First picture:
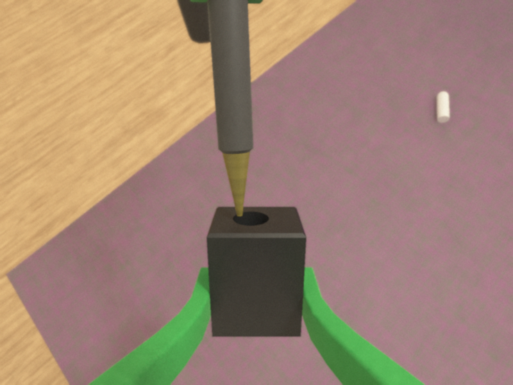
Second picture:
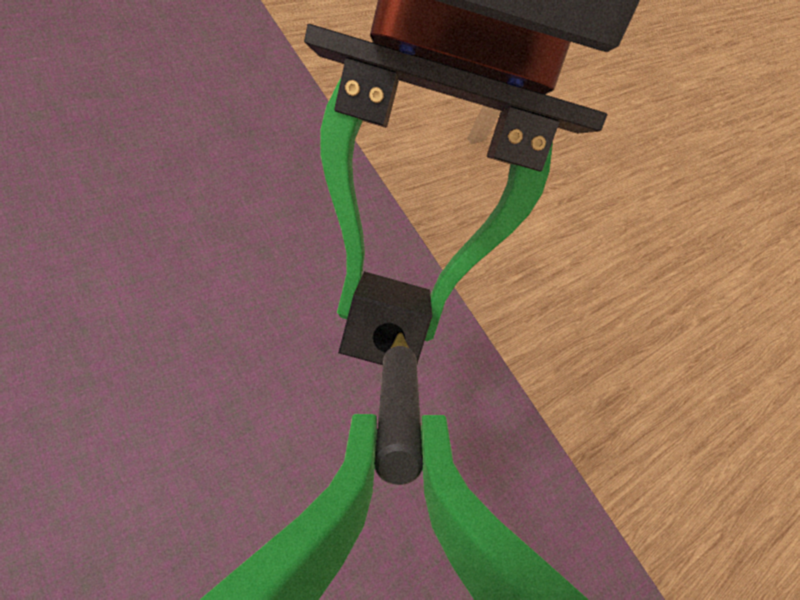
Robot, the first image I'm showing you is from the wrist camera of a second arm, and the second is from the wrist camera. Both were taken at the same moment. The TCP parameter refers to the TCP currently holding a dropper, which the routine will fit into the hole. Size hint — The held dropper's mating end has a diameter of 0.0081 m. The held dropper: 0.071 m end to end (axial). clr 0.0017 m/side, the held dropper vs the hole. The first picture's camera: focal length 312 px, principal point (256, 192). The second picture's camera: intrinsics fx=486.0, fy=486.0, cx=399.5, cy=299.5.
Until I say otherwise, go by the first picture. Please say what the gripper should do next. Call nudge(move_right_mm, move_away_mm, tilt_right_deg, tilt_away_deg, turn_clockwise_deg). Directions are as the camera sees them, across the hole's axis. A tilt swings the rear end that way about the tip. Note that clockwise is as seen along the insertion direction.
nudge(3.5, 2.8, 2, -1, 0)
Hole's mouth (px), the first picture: (250, 218)
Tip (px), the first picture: (239, 215)
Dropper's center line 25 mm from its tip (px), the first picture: (235, 132)
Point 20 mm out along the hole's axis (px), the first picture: (250, 155)
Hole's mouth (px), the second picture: (388, 338)
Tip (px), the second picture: (400, 335)
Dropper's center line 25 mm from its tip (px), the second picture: (399, 367)
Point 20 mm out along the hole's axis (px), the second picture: (385, 361)
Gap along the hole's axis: 2 mm
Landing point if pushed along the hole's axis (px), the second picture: (400, 333)
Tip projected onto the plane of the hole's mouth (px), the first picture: (239, 222)
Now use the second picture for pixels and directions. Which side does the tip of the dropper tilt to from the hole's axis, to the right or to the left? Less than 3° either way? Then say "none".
none
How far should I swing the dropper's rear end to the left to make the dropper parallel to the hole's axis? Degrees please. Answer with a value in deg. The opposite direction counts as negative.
+2
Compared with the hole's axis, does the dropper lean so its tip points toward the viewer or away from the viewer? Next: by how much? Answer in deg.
1° toward
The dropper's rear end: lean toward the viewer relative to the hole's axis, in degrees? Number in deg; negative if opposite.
-1
